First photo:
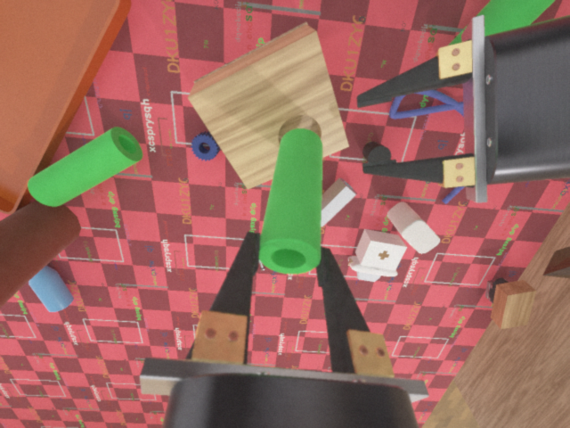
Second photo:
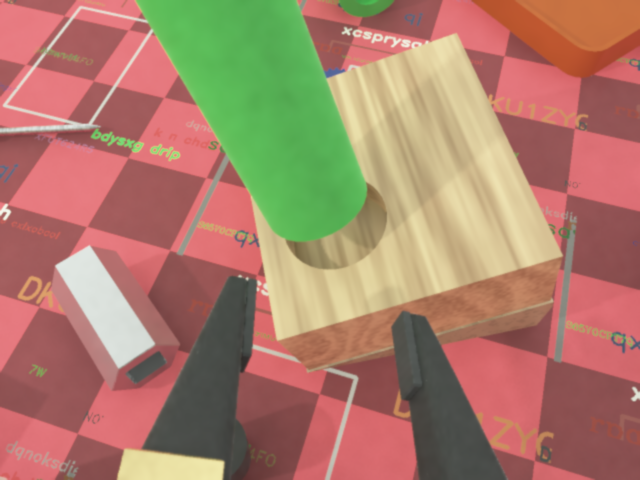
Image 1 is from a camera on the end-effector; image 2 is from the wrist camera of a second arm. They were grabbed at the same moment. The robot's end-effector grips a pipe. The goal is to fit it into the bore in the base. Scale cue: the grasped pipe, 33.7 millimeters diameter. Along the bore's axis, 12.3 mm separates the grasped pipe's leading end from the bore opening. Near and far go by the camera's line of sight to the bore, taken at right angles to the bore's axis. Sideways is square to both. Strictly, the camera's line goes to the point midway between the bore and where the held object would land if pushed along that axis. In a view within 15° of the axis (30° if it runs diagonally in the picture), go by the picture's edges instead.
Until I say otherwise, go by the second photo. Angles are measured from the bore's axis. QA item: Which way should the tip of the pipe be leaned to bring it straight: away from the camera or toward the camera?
The tip should be leaned 14.5° away from the camera.

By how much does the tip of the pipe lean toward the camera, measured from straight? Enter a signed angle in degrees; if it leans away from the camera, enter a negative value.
14.5°

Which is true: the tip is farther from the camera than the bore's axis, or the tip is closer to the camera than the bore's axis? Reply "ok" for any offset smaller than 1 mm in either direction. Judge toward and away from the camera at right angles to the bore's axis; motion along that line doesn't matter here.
farther

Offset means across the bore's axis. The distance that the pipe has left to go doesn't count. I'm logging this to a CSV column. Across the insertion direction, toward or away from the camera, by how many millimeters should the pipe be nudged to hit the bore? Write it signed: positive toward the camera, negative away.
3
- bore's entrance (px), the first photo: [299, 136]
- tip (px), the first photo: [301, 147]
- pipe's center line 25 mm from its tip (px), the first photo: [298, 167]
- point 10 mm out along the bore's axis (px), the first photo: [301, 142]
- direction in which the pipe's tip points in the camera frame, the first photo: [0.11, -0.74, 0.66]
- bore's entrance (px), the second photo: [334, 220]
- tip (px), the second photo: [315, 200]
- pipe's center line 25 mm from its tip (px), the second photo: [287, 141]
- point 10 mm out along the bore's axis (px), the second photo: [327, 206]
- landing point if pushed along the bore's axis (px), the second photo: [324, 218]
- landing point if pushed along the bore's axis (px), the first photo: [298, 140]

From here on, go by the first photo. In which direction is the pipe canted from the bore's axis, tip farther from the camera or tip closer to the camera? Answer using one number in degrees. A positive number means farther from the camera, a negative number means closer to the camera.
-2.7

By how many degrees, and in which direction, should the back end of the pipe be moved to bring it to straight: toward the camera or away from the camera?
2.7°, toward the camera
